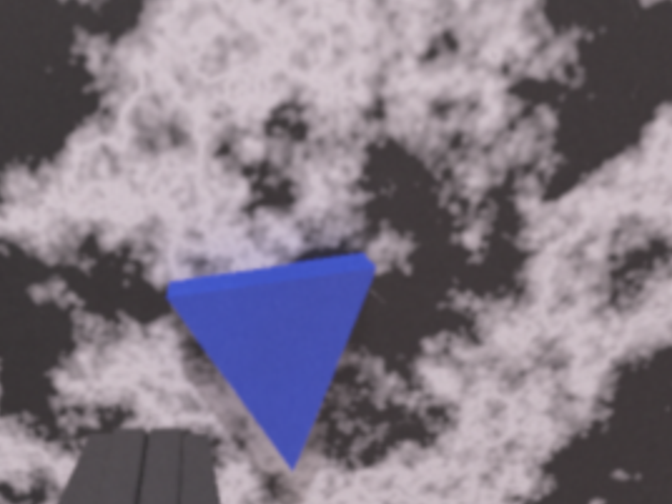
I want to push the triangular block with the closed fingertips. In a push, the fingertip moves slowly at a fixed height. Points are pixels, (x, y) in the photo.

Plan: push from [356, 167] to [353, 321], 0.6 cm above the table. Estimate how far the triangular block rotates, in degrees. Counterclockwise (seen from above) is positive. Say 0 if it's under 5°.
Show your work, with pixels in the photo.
In the photo, it goes mostly down.
The center of mass is at [275, 341]. Projected to the push's height, it's at [274, 337].
The push's line passes right of the center of mass.
Pushing down, right of the center of mass, turns it clockwise.
Answer: -36
